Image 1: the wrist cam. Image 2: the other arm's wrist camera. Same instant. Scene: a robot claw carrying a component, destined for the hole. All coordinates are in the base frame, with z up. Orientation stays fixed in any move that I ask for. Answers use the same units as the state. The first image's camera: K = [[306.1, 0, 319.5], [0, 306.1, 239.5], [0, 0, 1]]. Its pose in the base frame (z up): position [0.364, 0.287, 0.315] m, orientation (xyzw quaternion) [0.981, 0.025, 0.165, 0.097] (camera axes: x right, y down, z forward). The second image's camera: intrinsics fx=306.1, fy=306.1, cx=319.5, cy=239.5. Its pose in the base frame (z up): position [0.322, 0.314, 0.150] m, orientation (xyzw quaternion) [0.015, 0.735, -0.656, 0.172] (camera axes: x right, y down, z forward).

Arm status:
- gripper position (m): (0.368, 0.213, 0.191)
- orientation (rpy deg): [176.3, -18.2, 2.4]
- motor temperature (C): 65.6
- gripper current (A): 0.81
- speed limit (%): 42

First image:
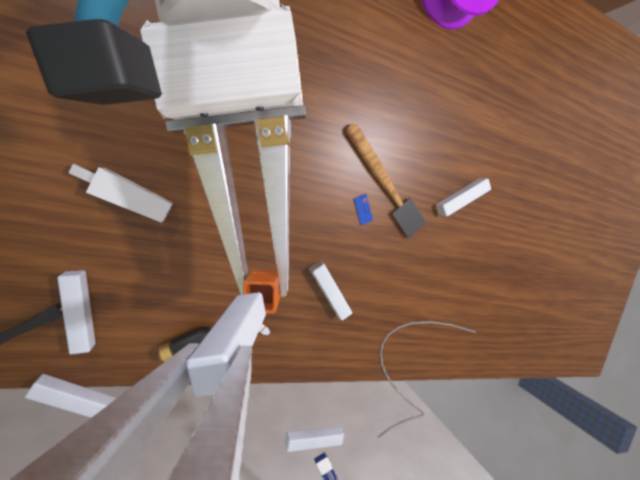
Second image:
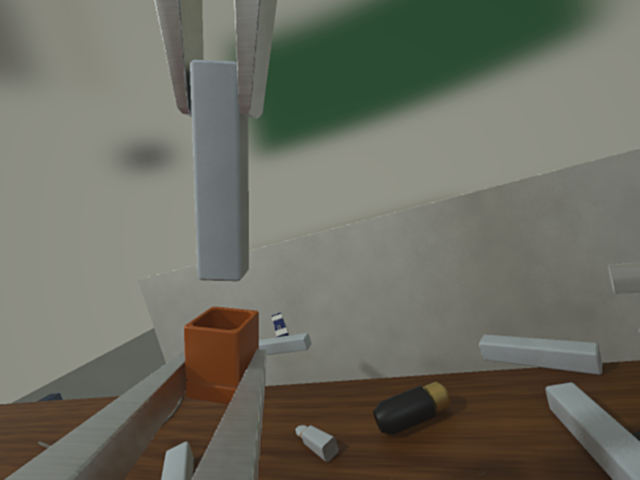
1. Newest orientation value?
[176.3, -18.2, 2.4]
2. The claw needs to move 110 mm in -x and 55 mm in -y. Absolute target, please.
(0.258, 0.158, 0.191)
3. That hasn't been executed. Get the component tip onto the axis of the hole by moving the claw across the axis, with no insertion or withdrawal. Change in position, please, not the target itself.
(0.002, -0.002, 0.001)
